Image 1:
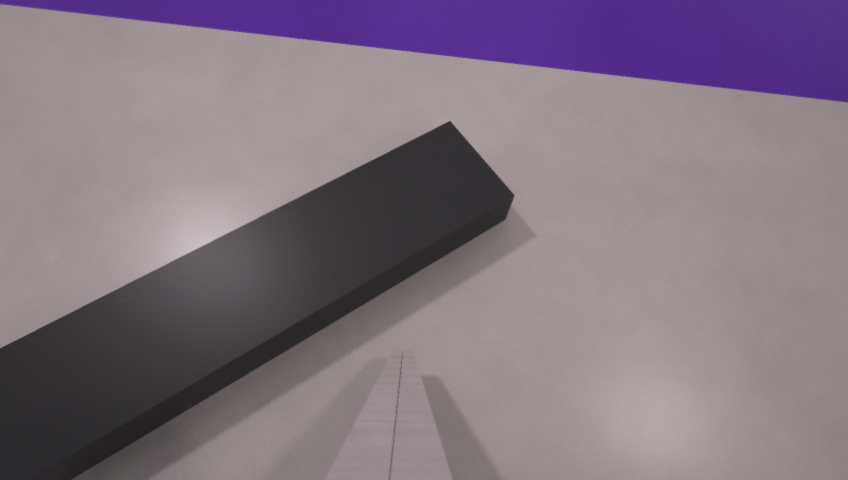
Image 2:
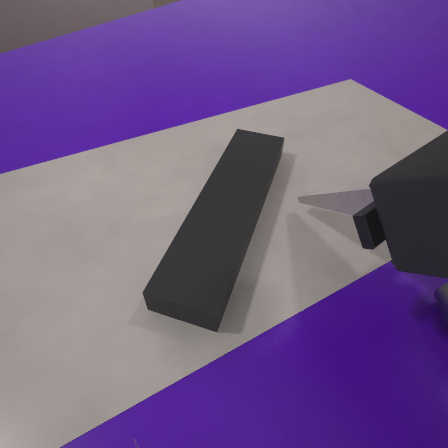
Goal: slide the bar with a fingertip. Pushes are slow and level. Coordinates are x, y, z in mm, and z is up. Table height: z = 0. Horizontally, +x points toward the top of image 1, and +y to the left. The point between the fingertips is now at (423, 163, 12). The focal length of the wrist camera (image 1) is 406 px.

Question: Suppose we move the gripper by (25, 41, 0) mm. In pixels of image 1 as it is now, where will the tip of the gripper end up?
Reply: (281, 278)

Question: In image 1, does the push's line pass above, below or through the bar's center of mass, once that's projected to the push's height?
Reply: Through it

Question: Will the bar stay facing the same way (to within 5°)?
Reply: Yes.
